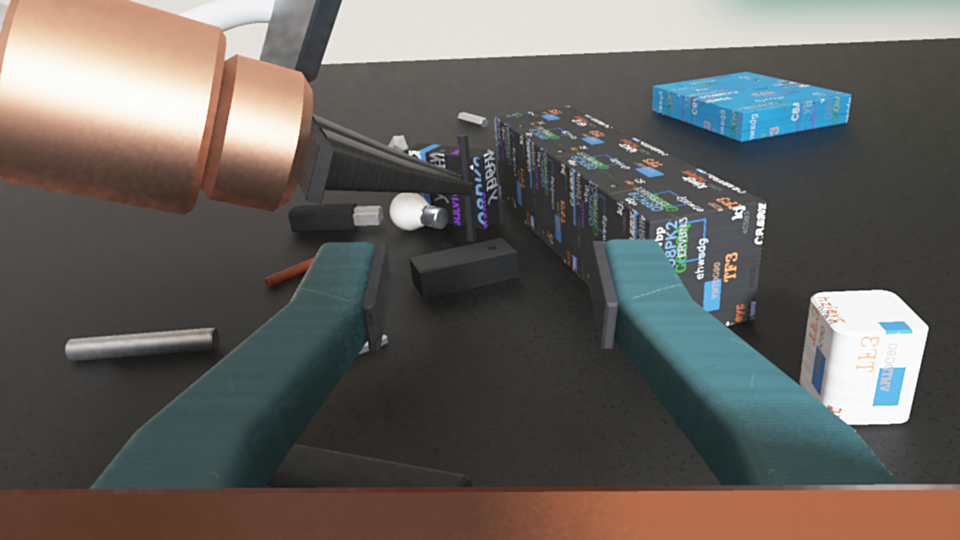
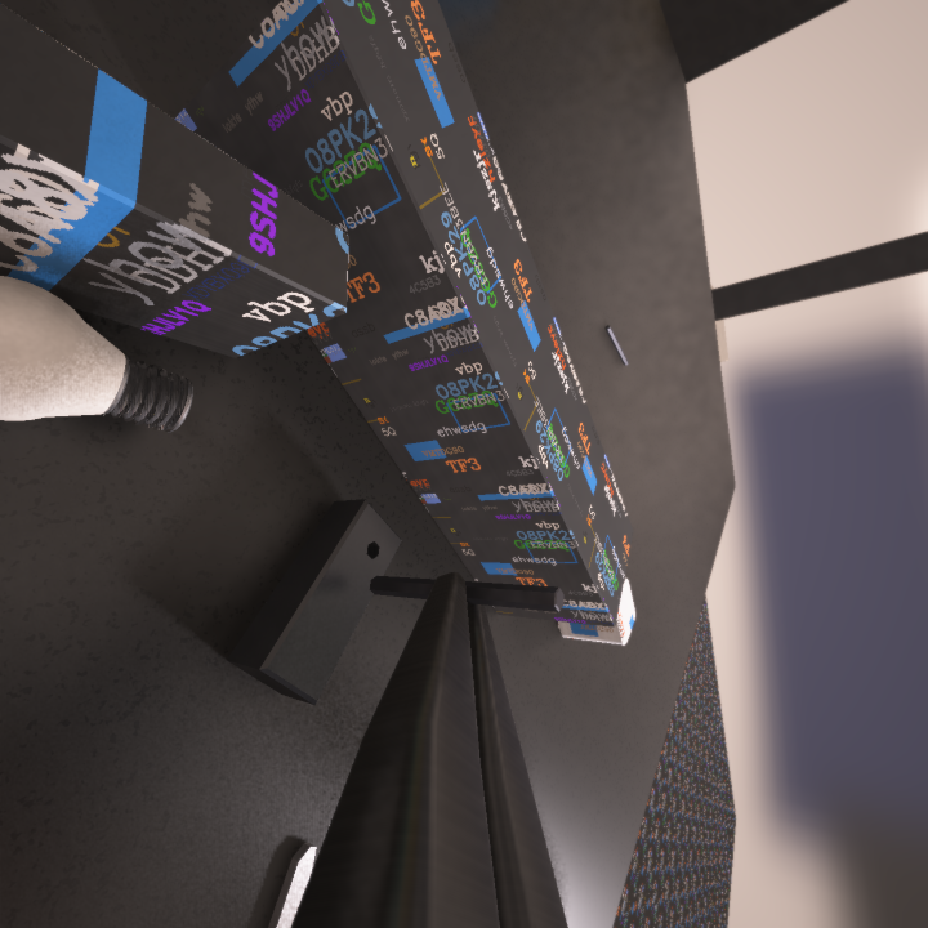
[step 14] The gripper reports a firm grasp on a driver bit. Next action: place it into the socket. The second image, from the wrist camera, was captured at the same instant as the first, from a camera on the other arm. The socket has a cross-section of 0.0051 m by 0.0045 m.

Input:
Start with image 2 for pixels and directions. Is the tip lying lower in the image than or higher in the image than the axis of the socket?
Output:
Lower

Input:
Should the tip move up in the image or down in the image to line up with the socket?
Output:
Up

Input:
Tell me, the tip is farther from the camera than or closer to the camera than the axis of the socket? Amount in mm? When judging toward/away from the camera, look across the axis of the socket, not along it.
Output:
5 mm closer

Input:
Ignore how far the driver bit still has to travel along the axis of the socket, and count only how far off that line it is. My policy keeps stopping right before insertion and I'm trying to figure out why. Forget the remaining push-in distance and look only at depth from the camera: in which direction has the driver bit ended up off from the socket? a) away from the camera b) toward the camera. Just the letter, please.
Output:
b

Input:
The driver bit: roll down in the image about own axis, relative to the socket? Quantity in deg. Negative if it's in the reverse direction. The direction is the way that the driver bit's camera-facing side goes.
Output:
-1

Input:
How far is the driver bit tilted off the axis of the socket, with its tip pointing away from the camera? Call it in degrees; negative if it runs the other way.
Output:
0
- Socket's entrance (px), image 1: (491, 248)
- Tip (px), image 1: (471, 240)
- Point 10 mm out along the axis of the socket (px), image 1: (490, 229)
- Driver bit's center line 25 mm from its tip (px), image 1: (467, 190)
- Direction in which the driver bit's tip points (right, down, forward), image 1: [0.08, 0.90, 0.42]
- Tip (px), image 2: (375, 585)
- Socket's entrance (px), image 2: (373, 550)
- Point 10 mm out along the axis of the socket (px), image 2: (399, 550)
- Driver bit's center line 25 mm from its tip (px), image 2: (452, 591)
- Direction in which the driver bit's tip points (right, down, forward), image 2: [-0.82, 0.09, 0.57]
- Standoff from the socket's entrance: 7 mm
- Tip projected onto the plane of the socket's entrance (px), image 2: (357, 583)
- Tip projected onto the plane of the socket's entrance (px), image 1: (473, 253)

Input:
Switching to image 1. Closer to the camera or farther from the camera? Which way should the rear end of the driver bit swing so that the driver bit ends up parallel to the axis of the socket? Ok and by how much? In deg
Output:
0°
